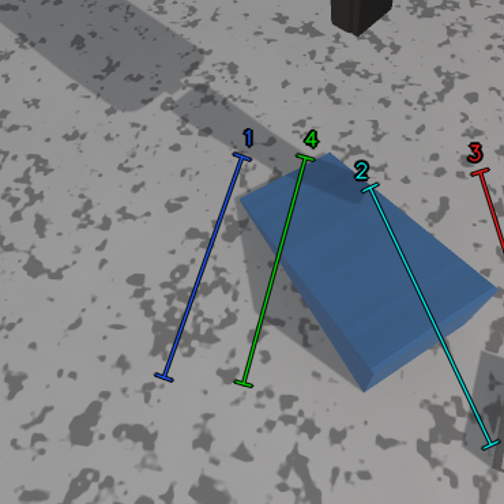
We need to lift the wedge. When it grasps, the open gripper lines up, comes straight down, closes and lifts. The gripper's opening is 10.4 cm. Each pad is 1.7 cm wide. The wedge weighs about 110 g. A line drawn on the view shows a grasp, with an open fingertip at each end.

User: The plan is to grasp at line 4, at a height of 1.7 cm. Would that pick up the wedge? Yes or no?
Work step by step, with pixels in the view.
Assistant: Open fingertips: [243, 383] and [305, 157]
Way in: clear.
The fingers overlap it by 0.5 cm from their tips.
They meet a corner or a slope.
That's too steep for friction to hold.
Answer: No
